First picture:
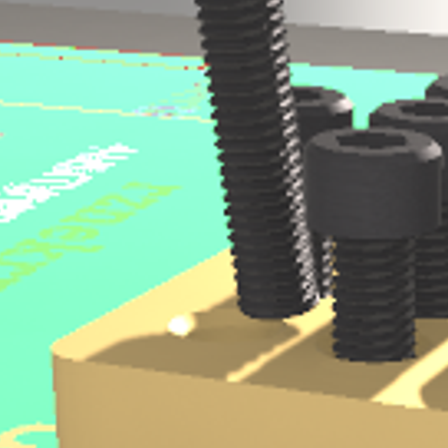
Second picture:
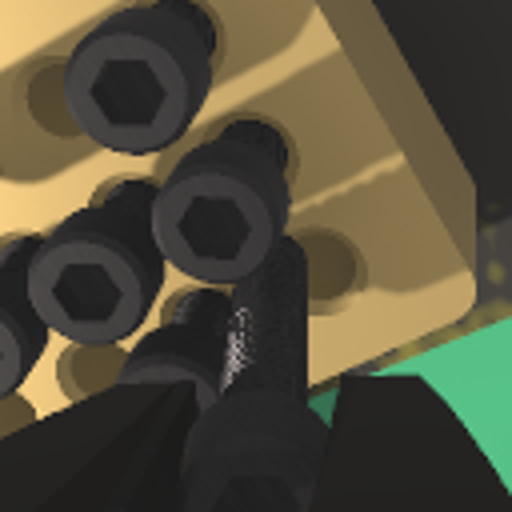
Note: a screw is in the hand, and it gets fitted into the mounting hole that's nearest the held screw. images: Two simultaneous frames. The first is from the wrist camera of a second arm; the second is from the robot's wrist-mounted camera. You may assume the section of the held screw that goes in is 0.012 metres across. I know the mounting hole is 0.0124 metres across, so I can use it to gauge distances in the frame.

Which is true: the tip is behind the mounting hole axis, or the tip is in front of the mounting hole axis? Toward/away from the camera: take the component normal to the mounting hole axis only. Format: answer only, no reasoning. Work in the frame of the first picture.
Behind
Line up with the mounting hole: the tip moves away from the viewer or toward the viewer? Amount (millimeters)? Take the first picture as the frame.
Toward, 2 mm
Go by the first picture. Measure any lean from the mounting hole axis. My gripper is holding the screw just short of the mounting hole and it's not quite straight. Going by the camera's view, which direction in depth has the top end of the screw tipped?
Toward the camera
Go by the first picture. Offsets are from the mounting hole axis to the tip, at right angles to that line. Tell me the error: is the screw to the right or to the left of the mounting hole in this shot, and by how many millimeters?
To the right, 7 millimeters
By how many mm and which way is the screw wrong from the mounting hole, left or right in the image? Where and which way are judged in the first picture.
7 mm right
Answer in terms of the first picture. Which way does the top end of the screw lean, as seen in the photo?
Left
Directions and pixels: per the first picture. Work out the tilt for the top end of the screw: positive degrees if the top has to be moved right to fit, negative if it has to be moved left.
+6°
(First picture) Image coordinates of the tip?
(279, 305)
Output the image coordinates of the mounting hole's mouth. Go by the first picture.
(228, 325)
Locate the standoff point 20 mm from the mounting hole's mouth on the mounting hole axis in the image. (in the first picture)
(223, 184)
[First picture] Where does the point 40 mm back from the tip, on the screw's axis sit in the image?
(241, 22)
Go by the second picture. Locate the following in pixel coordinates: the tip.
(272, 263)
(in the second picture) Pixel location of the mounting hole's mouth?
(318, 272)
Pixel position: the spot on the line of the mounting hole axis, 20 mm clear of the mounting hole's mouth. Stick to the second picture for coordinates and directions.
(302, 328)
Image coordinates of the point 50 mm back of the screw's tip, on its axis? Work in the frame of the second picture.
(262, 425)
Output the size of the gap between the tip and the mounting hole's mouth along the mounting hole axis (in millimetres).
2 mm
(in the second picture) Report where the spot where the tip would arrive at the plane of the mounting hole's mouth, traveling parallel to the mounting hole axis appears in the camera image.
(274, 257)
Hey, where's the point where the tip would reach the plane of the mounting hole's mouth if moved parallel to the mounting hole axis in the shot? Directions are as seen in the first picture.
(280, 320)
